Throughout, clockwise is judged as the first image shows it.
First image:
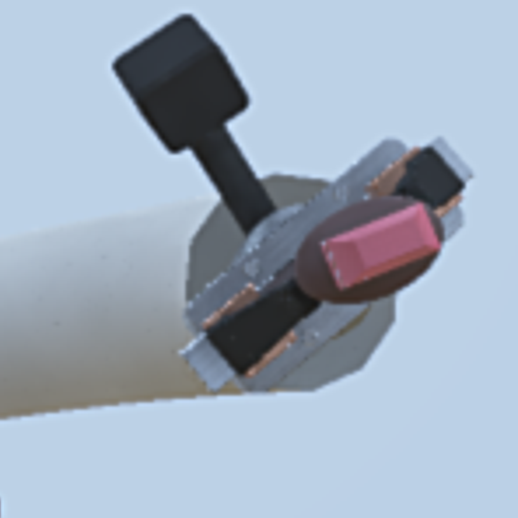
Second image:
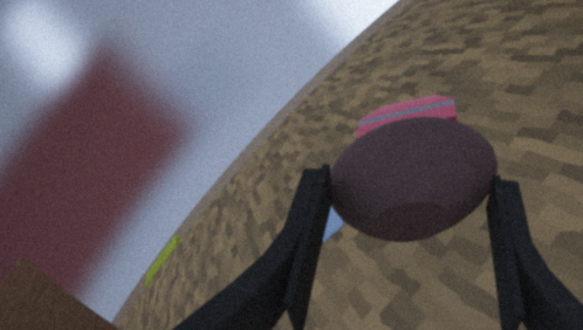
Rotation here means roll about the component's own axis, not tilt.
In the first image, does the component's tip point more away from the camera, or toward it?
toward
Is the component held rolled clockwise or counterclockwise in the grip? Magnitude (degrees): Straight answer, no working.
clockwise, 18 degrees
